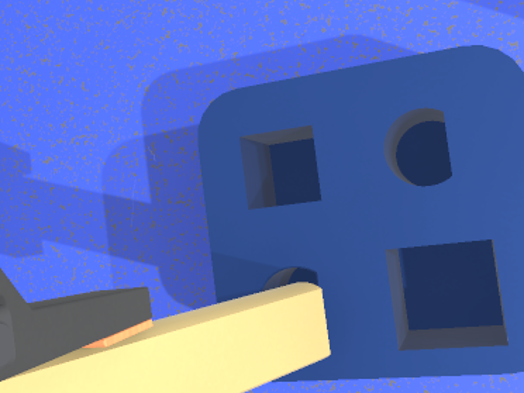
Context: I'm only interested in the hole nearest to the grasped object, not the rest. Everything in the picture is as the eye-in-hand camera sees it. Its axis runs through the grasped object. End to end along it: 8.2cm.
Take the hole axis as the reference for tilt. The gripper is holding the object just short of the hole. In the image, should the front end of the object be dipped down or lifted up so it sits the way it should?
down

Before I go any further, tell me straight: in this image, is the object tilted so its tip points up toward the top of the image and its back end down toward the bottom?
Yes

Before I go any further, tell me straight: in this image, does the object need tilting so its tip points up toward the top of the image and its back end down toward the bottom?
No

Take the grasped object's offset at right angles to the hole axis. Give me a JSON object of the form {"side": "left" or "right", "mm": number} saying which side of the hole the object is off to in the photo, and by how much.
{"side": "right", "mm": 4}

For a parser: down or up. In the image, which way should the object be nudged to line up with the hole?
up

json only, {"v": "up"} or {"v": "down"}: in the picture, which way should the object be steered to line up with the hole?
{"v": "up"}

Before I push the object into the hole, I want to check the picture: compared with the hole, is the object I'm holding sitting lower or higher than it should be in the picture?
lower

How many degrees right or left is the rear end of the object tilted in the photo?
20.4° left.
